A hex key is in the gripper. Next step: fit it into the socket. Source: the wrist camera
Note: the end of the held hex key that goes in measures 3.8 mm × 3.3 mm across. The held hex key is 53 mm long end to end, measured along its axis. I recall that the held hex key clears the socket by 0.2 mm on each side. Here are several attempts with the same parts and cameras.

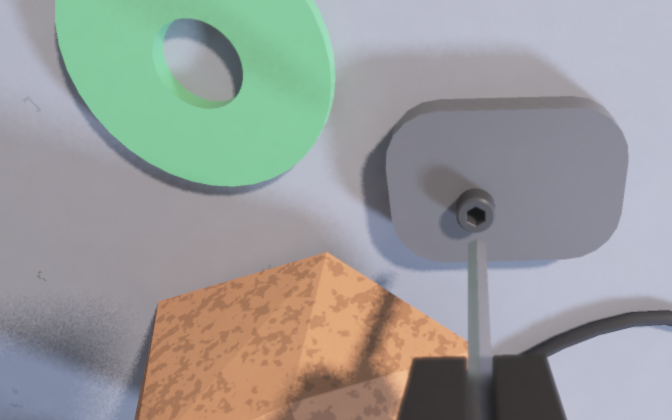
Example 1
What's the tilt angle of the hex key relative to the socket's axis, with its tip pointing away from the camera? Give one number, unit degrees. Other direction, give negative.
0
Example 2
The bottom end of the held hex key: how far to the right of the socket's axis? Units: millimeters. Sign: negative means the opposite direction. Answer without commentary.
0.0
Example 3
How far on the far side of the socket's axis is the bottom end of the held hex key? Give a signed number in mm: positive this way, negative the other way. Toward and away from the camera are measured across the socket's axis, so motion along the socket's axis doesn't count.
0.0

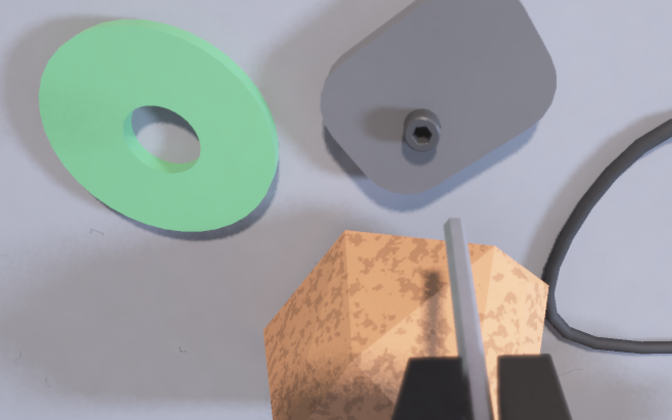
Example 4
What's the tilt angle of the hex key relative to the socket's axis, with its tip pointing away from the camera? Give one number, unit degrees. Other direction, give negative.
-4
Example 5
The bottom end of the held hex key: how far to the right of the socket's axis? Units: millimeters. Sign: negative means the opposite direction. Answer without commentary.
5.9
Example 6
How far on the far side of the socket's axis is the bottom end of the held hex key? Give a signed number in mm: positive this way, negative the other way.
3.3

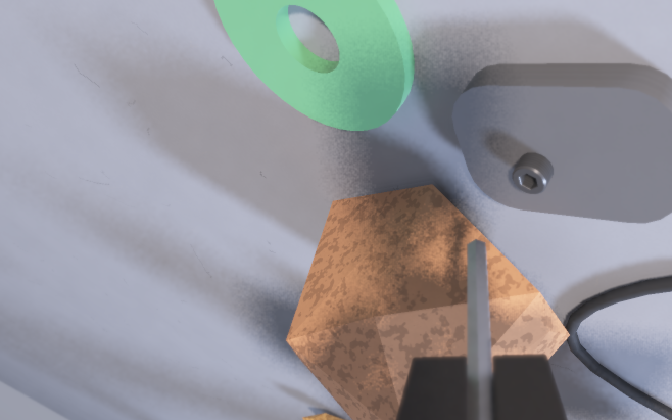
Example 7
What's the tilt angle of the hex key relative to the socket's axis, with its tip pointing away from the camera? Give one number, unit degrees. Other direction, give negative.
28
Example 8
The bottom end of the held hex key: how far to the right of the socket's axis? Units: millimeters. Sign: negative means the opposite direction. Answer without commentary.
-2.7
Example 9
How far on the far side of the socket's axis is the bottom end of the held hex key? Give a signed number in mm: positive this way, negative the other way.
-4.6

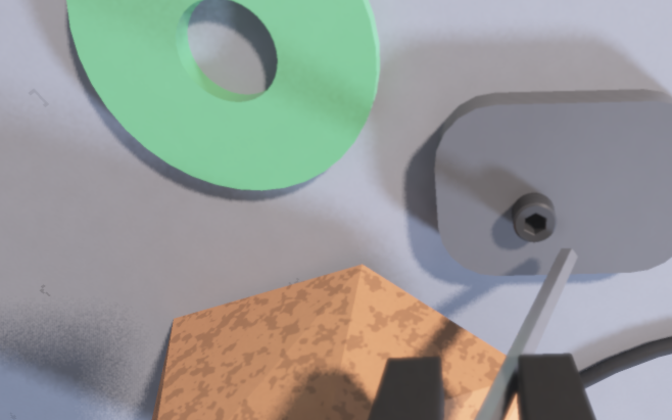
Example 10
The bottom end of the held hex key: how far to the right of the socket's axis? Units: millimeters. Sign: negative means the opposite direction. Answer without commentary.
4.2
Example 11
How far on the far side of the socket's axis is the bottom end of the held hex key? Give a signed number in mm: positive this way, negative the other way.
7.2

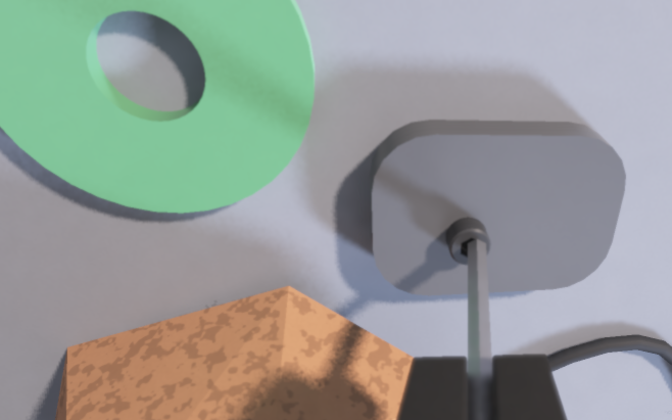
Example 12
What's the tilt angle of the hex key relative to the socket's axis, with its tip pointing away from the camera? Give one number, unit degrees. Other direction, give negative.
4
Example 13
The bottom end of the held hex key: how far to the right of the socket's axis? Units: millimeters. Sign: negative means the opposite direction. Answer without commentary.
1.1
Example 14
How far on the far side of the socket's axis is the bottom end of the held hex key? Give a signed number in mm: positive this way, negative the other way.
0.0

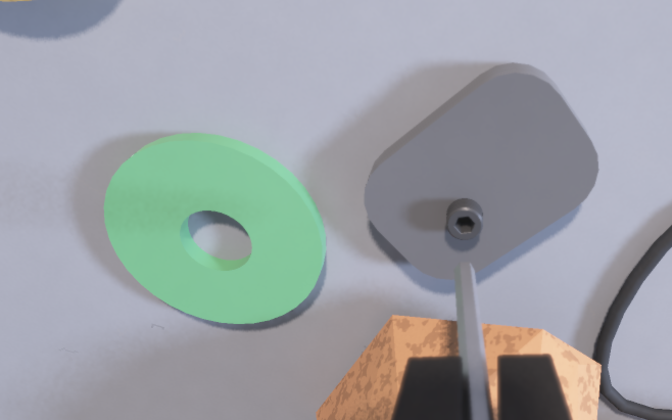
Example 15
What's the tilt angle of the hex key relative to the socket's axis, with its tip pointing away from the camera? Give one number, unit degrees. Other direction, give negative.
8
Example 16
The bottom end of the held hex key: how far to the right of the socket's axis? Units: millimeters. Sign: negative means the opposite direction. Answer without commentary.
0.0
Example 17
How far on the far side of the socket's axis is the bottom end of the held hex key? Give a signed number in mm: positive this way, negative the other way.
0.1

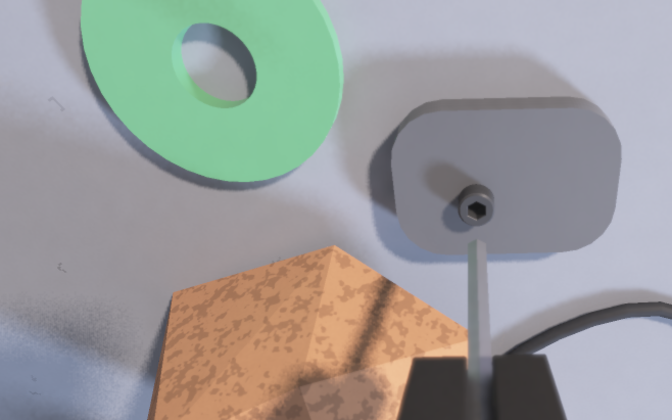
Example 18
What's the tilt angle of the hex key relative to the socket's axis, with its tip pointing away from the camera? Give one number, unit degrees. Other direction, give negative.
0
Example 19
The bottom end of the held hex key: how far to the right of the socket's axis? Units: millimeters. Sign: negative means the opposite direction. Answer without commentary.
-0.1
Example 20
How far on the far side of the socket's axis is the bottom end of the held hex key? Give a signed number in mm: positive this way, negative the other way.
-2.0

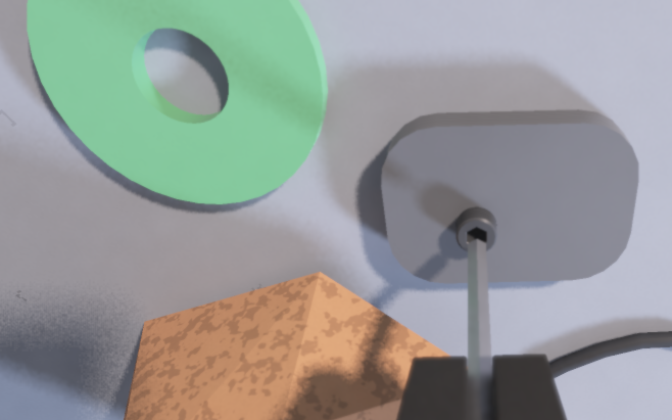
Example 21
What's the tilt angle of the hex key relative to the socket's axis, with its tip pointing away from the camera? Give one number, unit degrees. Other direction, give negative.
0
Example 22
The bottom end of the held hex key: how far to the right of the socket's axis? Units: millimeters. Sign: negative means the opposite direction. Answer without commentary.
0.0
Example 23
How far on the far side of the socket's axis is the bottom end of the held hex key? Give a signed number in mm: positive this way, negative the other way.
0.0
